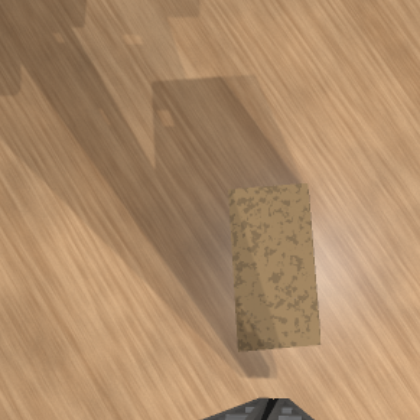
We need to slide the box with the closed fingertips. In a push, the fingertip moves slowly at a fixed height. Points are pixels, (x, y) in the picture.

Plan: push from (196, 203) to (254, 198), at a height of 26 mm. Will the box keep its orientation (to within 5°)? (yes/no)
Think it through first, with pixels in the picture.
In the picture, it goes mostly right.
The center of mass is at (277, 266).
The push's line passes above the center of mass.
Pushing right, above the center of mass, turns it clockwise.
Answer: no
